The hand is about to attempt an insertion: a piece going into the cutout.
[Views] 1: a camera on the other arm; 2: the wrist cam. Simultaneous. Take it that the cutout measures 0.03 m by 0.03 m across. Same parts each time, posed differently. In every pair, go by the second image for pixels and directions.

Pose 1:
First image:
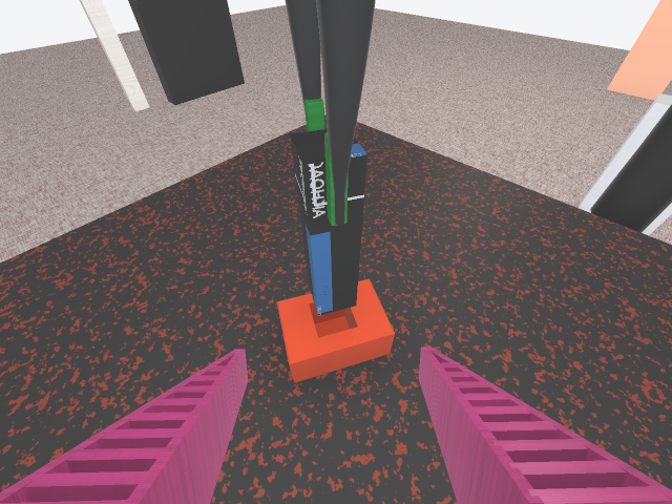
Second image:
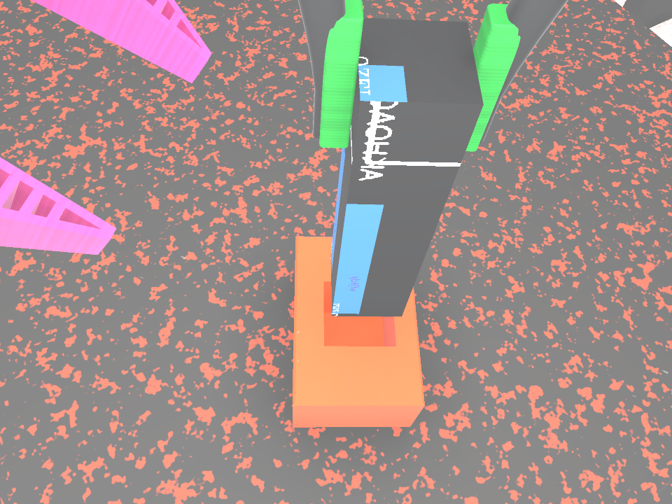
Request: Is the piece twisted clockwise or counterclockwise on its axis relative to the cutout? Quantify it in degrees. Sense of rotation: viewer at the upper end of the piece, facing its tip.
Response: 0°

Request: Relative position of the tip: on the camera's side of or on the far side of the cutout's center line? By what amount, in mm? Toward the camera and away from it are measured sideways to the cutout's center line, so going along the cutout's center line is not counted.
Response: 0.0 mm

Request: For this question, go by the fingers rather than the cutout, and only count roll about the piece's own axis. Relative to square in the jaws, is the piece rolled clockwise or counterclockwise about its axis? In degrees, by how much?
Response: 0°

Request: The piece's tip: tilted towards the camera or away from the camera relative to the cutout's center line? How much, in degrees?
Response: 0°

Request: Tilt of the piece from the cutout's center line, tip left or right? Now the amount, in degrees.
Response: 0°
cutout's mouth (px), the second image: (359, 313)

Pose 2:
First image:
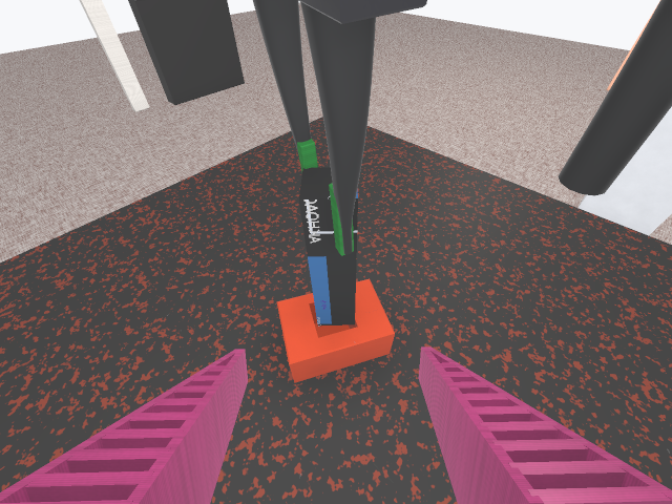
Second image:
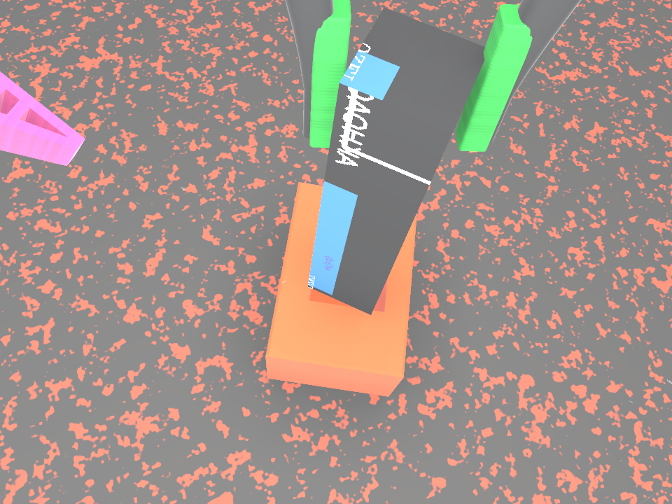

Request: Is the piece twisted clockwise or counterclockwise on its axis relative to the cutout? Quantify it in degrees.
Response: clockwise, 16°

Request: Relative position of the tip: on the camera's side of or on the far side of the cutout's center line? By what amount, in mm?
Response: camera's side, 2.9 mm

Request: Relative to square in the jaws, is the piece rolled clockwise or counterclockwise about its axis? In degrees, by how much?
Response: clockwise, 24°

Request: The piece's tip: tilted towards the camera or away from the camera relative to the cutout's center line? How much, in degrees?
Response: towards, 1°

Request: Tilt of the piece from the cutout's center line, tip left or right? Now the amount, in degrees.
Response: left, 1°
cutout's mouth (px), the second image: (351, 271)

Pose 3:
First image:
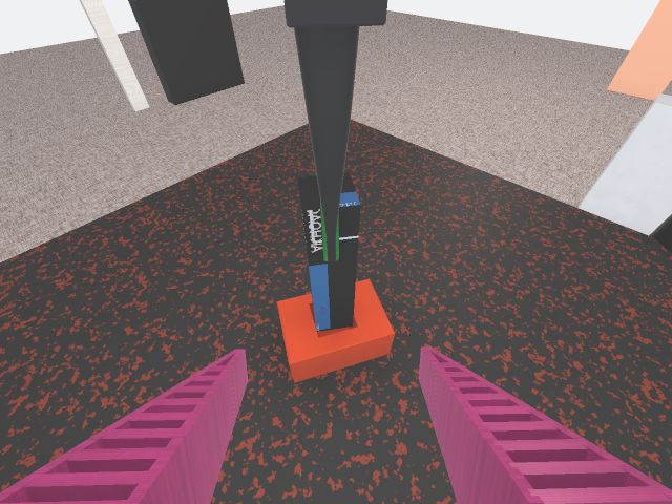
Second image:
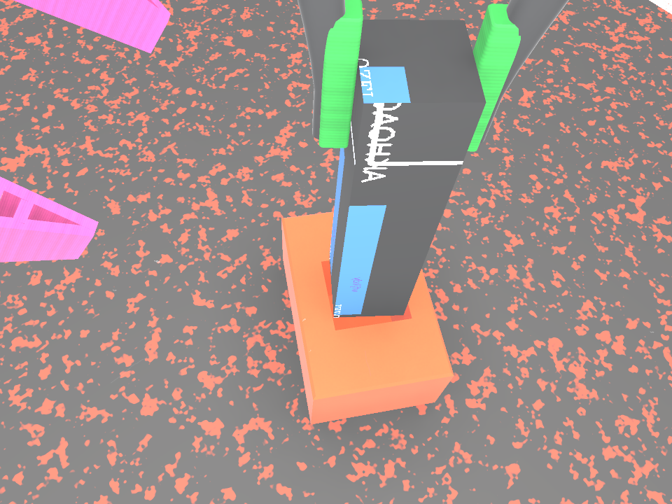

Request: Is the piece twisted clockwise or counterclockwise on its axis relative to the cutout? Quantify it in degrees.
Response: clockwise, 7°

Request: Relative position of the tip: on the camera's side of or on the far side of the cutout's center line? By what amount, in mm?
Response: far side, 0.4 mm

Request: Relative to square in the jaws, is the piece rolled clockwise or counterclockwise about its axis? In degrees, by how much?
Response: counterclockwise, 3°

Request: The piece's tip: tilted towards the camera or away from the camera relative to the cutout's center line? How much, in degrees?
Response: 0°

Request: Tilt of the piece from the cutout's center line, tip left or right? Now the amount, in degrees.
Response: 0°
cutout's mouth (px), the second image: (365, 289)

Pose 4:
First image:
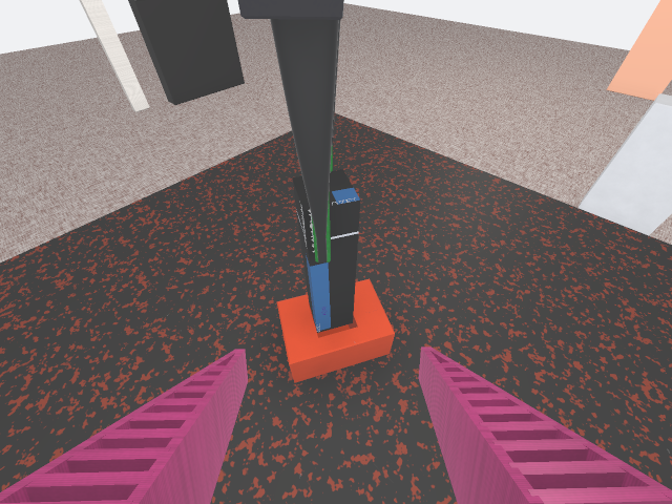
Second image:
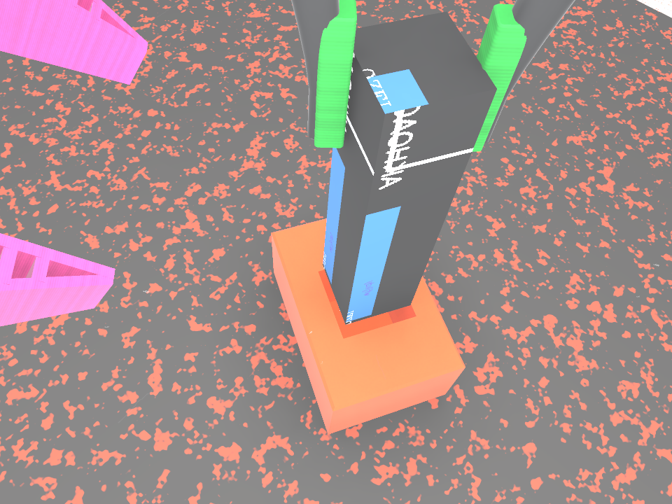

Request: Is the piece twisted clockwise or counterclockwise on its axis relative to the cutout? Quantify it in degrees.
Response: 0°

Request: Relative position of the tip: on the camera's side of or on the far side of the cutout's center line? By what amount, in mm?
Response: far side, 1.5 mm

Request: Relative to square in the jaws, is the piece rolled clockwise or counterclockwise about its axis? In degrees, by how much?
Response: counterclockwise, 18°

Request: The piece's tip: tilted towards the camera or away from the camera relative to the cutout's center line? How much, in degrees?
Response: 0°

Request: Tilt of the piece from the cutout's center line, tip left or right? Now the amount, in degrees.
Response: 0°
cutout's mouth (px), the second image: (366, 293)

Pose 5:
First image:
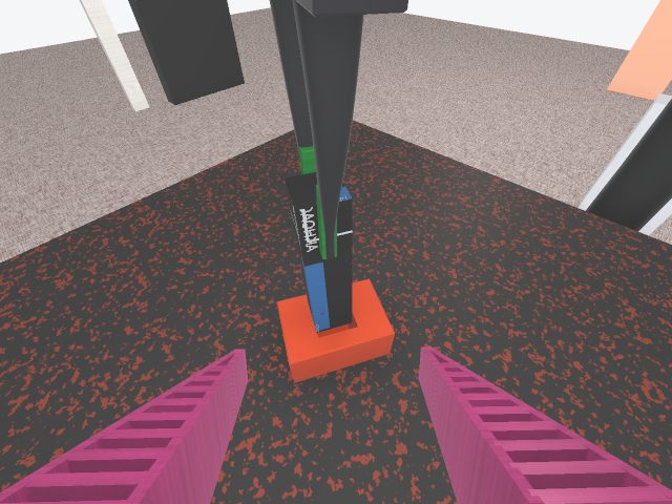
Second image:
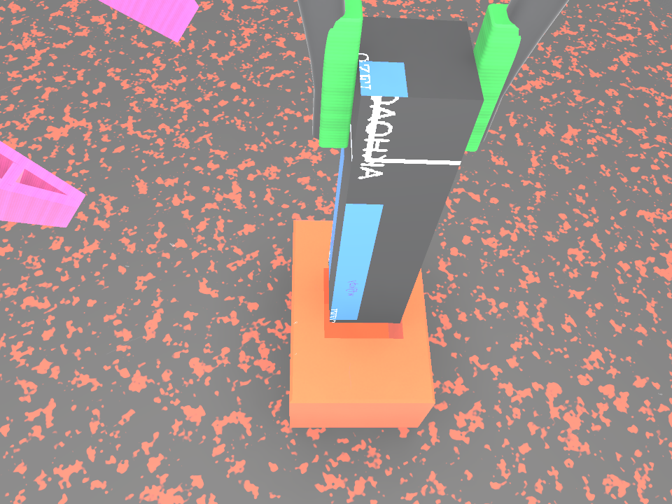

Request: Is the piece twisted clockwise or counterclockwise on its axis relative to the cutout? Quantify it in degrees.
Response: 0°

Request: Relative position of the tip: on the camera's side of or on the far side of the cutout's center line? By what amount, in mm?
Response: far side, 2.3 mm

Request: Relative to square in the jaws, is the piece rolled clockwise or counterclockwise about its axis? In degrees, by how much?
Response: 0°

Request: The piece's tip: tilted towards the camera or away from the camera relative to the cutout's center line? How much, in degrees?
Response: towards, 2°

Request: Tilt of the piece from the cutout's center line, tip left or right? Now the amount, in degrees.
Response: 0°
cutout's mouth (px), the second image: (362, 302)

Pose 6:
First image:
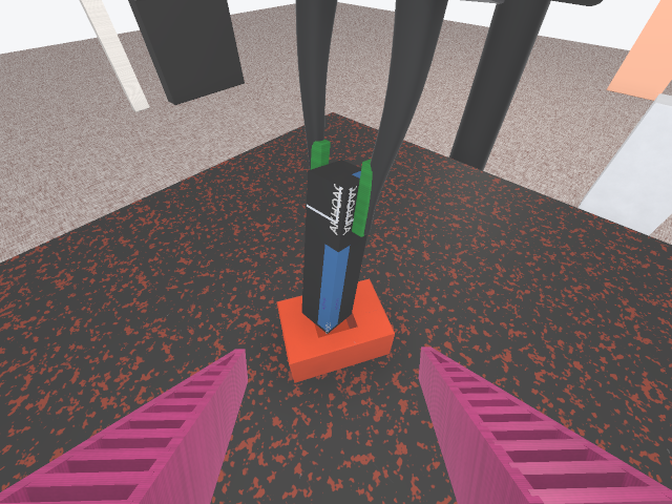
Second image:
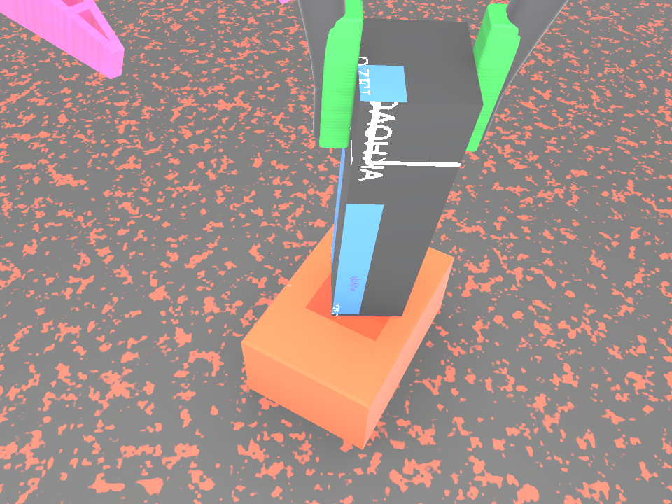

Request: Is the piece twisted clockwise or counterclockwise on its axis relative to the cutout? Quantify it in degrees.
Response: counterclockwise, 31°

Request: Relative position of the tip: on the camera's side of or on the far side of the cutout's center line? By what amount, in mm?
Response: far side, 3.5 mm

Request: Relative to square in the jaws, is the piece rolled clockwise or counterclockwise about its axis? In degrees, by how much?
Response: 0°

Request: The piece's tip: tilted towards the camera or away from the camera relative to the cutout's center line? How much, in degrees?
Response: away, 11°

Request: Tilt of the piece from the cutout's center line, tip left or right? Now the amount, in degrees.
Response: left, 3°
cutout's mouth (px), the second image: (358, 296)
